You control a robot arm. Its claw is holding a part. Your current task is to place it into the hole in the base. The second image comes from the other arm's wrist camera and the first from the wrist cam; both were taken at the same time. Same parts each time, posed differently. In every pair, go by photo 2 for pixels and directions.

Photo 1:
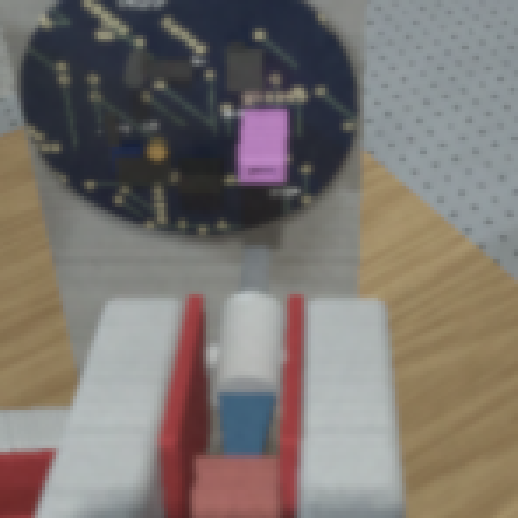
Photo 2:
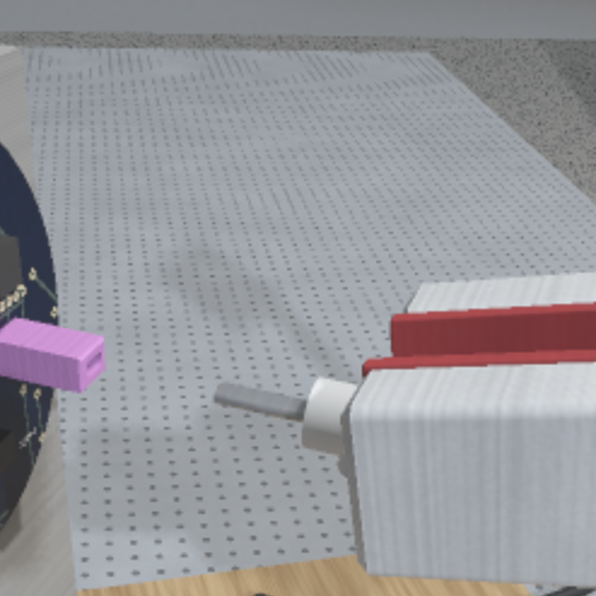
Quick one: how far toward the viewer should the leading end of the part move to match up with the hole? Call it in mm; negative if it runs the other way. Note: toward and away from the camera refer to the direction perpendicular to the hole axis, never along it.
0.0
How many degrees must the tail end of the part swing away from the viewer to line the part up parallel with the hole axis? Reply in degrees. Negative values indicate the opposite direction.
0
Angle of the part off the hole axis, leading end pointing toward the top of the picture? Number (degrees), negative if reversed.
0
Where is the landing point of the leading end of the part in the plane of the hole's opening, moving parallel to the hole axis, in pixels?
[94, 365]

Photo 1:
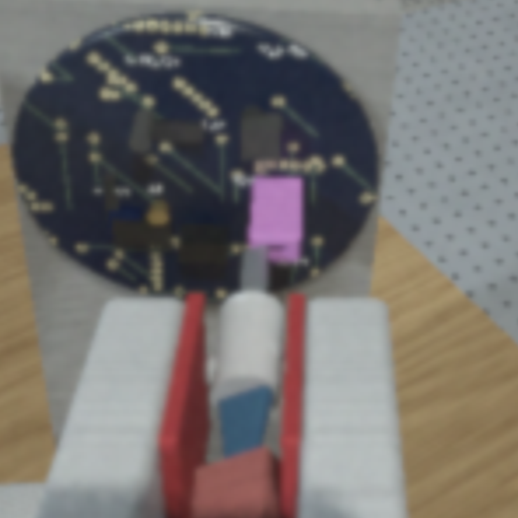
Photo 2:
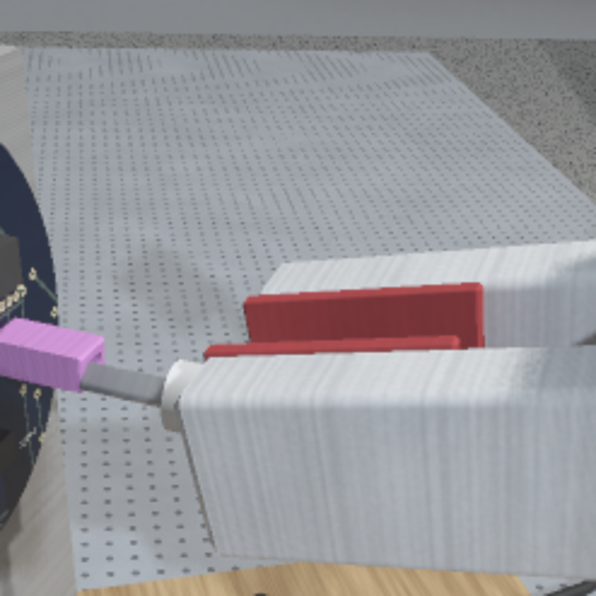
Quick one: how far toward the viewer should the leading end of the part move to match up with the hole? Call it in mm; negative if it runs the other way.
-2.5
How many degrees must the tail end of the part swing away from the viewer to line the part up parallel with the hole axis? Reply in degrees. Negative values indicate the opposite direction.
0
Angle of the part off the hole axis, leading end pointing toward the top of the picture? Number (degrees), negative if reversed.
0
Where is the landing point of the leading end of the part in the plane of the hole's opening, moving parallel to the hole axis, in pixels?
[85, 375]

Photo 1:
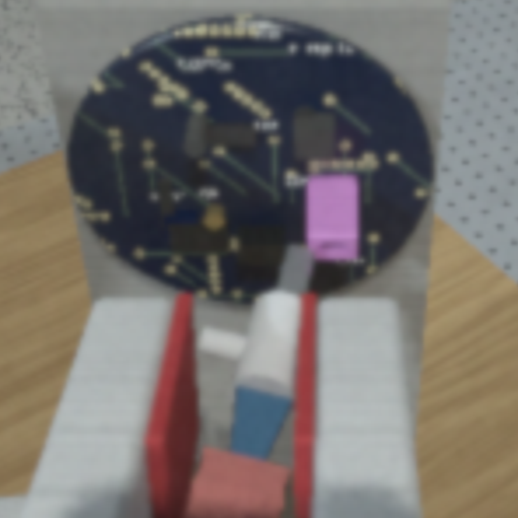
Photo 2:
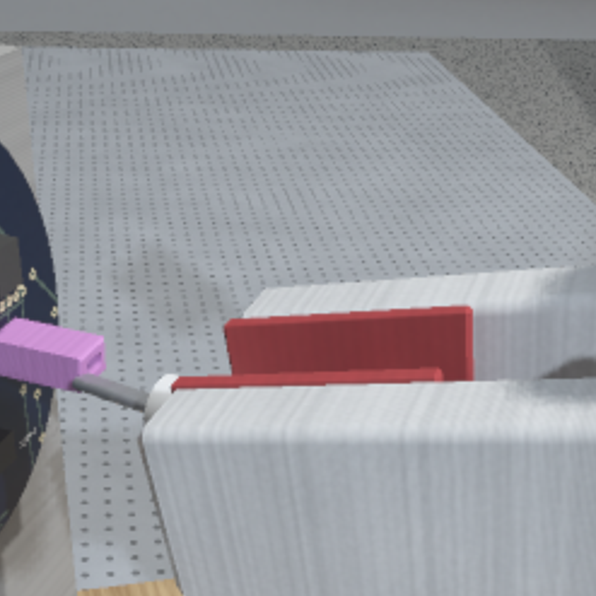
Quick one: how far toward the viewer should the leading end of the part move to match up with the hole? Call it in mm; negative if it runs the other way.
-4.4
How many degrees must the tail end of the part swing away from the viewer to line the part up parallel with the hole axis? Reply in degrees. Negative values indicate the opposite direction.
8
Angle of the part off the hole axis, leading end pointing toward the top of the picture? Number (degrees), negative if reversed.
5
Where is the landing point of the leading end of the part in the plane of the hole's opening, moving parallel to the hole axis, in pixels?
[78, 380]
